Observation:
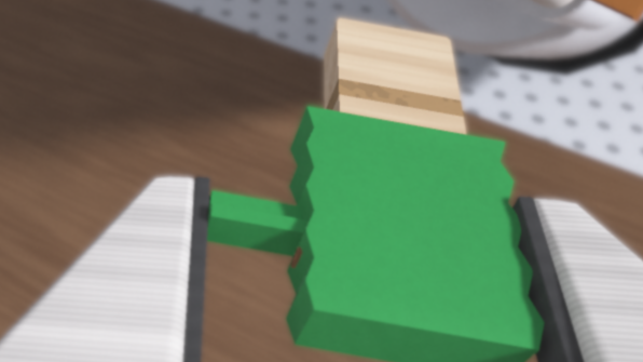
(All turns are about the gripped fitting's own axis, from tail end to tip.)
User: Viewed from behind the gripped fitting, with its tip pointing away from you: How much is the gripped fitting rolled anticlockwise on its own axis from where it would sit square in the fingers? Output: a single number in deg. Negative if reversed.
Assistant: -7
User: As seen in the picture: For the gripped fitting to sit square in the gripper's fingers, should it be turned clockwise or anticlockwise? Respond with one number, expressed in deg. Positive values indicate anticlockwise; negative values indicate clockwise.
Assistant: 7
